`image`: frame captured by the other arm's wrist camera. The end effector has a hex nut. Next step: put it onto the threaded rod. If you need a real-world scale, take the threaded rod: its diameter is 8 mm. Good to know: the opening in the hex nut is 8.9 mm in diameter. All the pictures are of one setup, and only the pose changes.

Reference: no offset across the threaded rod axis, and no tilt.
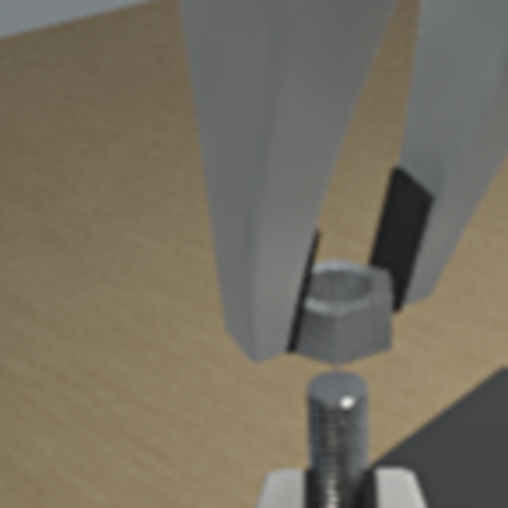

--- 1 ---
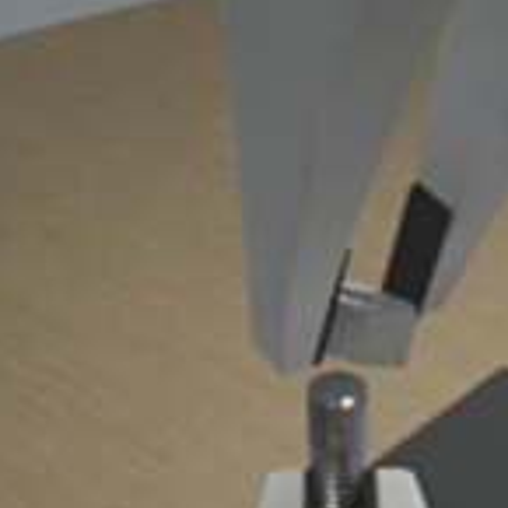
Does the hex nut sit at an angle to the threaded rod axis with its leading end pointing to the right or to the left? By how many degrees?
left, 14°

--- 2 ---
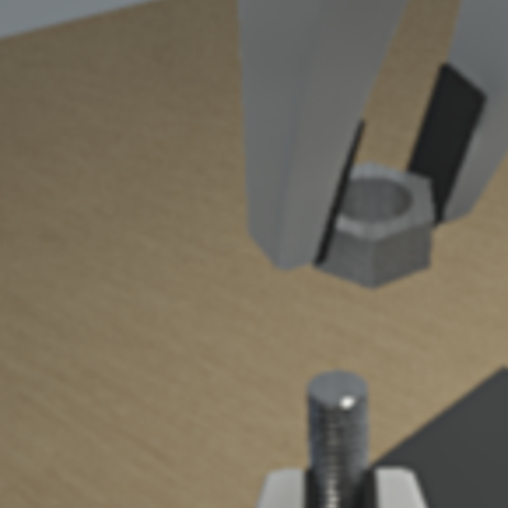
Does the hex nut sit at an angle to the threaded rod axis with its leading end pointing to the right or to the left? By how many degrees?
left, 1°

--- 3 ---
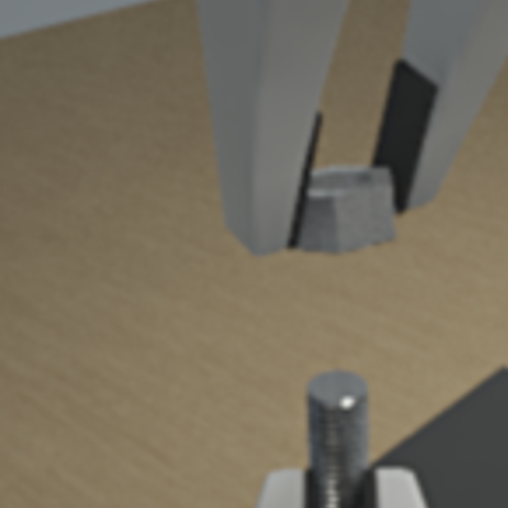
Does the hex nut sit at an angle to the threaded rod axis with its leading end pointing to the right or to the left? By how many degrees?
right, 5°

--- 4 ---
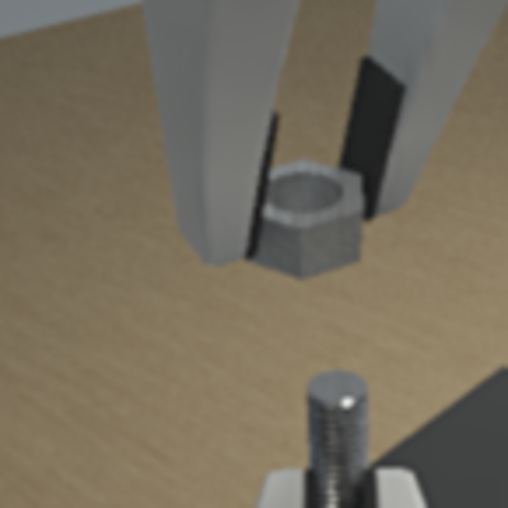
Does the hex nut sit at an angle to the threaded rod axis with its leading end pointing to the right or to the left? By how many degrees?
left, 1°

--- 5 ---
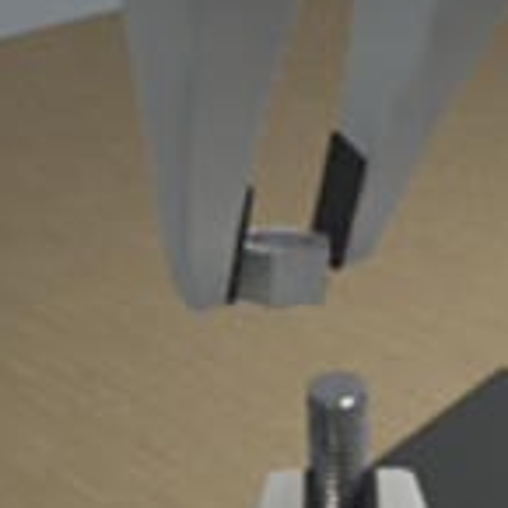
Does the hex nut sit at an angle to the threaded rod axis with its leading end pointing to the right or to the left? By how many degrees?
left, 4°

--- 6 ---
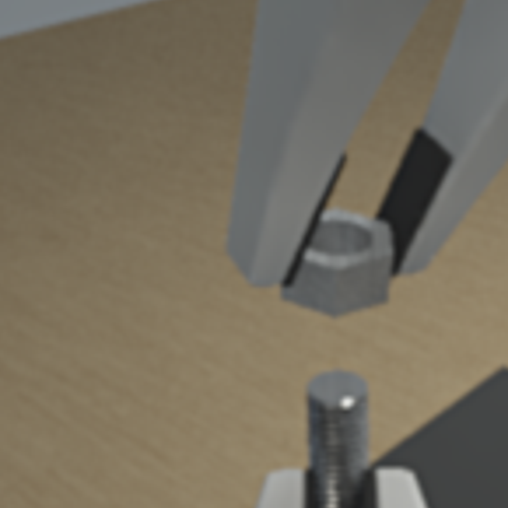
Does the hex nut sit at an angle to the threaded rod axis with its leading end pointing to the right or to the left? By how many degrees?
left, 3°

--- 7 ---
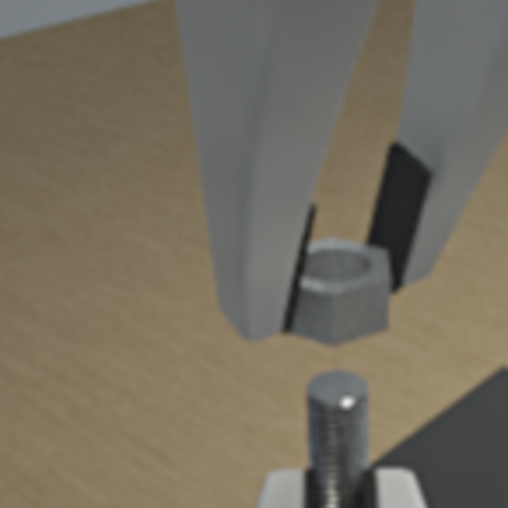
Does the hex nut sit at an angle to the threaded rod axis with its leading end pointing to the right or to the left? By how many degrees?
0°
